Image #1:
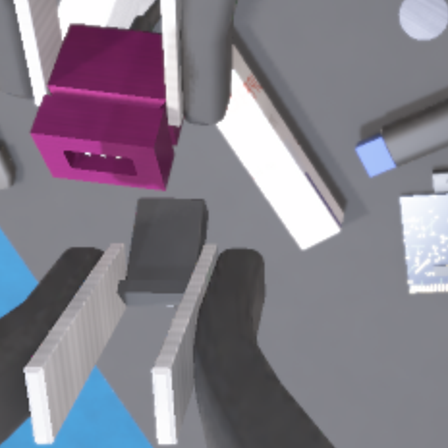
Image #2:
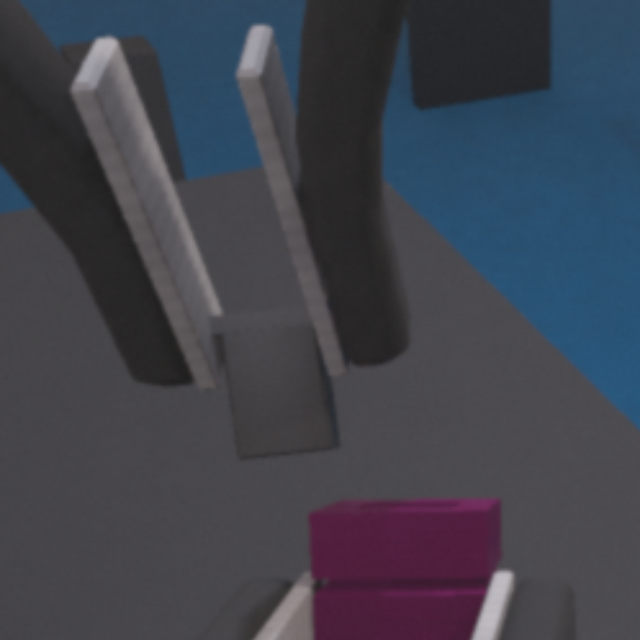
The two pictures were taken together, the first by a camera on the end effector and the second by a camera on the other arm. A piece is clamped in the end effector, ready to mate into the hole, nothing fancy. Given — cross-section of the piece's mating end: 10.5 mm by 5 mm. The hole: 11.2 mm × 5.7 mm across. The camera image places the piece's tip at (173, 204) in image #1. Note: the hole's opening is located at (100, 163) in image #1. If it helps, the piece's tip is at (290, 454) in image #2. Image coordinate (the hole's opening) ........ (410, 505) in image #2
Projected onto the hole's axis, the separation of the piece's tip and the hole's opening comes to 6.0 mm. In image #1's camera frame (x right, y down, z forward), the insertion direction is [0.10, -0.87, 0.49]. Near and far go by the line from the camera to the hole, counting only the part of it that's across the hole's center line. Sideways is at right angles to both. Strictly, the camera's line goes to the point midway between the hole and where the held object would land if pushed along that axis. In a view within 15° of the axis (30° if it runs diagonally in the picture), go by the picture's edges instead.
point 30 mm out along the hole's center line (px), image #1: (47, 340)
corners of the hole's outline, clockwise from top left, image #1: (62, 149), (132, 158), (138, 176), (70, 168)
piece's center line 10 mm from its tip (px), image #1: (166, 263)
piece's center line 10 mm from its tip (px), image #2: (278, 365)
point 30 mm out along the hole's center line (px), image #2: (401, 239)
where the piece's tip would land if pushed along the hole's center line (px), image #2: (292, 506)
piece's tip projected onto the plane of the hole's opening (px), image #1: (181, 172)
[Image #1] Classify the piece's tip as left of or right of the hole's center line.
right
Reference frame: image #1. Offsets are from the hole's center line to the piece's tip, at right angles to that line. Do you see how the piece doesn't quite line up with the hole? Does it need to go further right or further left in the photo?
It needs to go further left.
